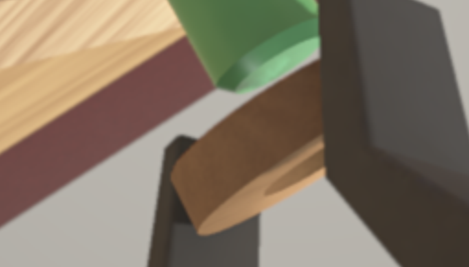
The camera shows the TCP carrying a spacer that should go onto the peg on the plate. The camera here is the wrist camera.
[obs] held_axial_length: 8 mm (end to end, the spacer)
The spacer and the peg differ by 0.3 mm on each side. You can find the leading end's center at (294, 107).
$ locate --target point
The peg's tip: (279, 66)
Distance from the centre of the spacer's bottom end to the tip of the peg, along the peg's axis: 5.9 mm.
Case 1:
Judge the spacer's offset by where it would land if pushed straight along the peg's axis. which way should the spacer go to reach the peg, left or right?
right

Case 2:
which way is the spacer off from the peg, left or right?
left

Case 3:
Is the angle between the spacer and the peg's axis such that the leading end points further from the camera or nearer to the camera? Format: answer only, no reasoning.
Further
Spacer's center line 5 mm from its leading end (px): (312, 138)
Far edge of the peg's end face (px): (284, 74)
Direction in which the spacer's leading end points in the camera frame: [-0.50, -0.78, 0.37]
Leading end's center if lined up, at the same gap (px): (301, 101)
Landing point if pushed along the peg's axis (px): (273, 72)
